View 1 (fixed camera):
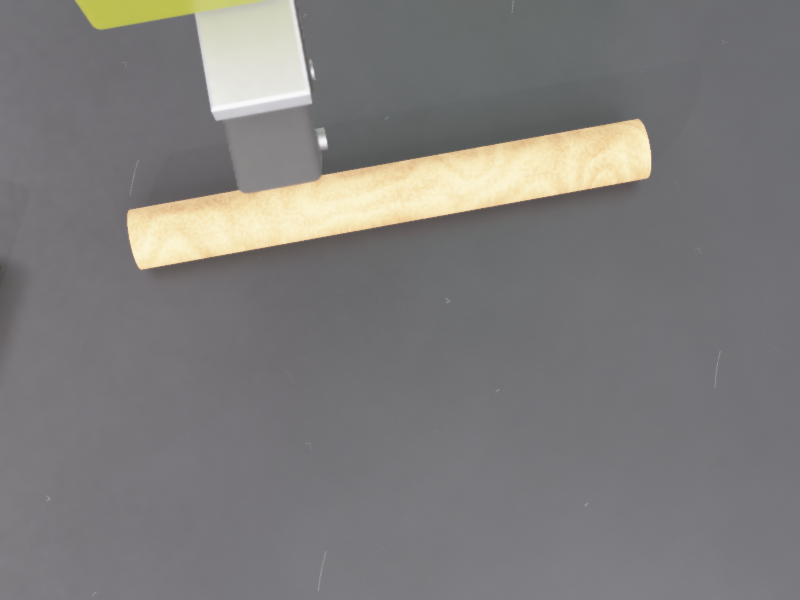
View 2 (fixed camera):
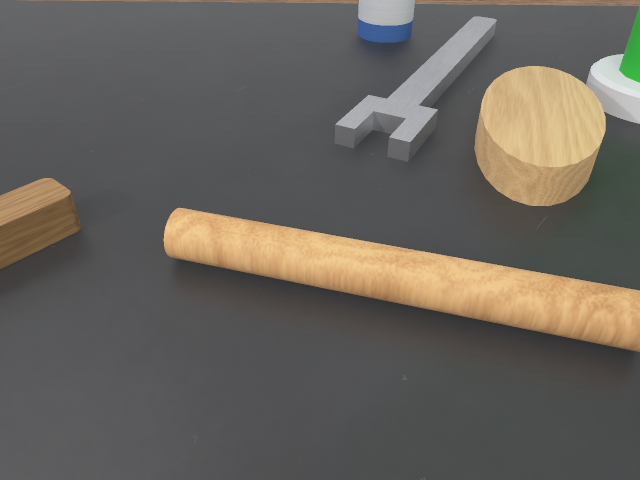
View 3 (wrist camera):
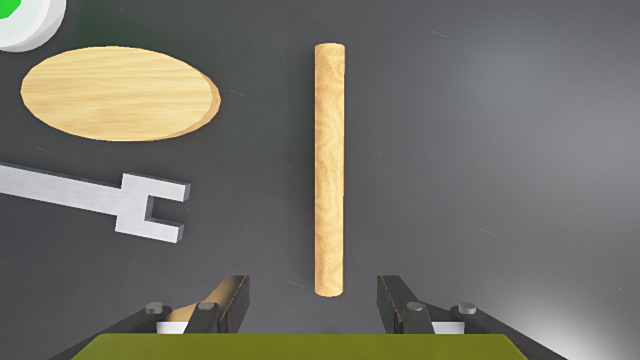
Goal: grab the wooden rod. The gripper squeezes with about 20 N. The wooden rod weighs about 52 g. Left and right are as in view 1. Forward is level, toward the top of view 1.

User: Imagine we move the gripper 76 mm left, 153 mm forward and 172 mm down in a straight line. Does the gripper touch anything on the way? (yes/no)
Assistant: no
